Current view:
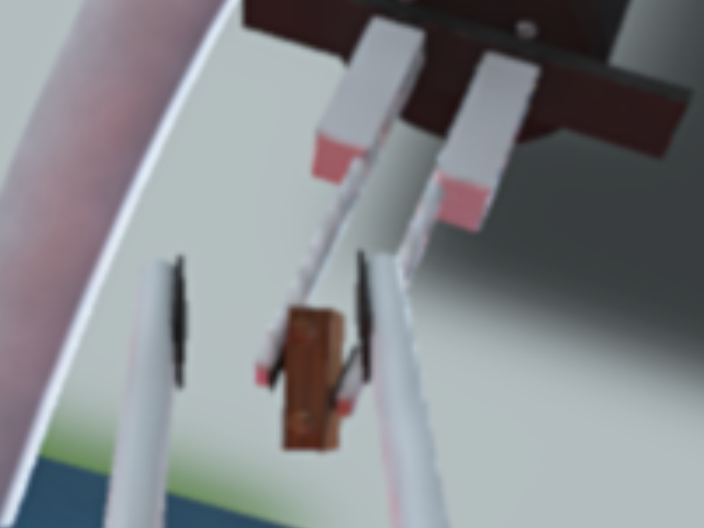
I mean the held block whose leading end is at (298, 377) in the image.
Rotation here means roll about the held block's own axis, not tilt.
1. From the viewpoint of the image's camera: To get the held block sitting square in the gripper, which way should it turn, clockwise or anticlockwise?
Clockwise

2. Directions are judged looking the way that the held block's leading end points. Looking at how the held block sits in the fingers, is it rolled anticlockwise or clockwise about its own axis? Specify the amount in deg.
Clockwise, 17.7°

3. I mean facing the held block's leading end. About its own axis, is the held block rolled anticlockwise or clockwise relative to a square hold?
Anticlockwise

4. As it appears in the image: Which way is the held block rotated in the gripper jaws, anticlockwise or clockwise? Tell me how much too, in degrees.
Anticlockwise, 17.7°
